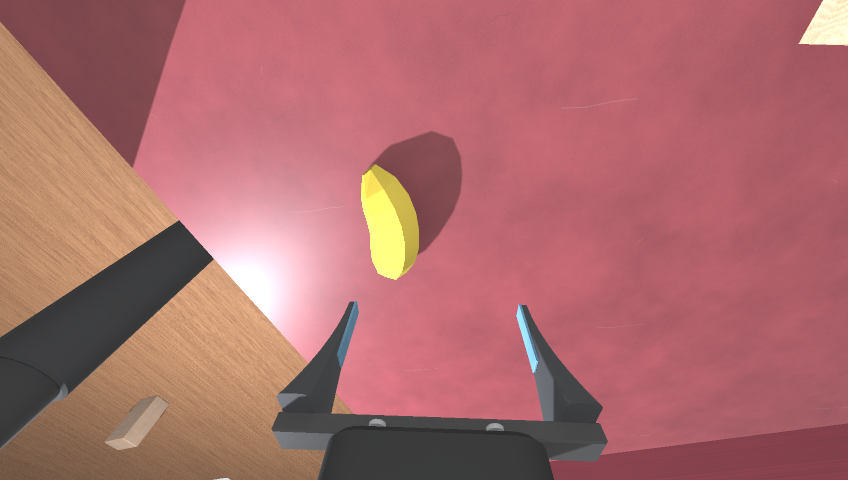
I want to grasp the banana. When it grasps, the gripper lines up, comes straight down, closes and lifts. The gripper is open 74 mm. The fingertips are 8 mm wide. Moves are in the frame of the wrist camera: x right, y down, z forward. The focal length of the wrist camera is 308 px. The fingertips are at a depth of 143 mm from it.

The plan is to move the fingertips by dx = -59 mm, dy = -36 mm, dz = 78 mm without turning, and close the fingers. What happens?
A finger hits the banana on the way in.

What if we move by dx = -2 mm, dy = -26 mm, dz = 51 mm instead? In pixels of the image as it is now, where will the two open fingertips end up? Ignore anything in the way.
[371, 249] and [489, 250]

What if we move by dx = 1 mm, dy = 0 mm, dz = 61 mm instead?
[379, 286] and [491, 288]

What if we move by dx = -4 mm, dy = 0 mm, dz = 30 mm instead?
[362, 295] and [494, 297]

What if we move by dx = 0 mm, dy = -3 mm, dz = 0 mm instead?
[358, 299] and [517, 302]

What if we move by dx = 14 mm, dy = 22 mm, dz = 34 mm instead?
[394, 332] and [524, 335]

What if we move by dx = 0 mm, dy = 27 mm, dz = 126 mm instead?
[388, 306] and [473, 308]

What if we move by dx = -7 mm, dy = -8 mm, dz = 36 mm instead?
[358, 280] and [485, 282]

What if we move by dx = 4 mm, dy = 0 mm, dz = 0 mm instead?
[366, 306] and [526, 309]
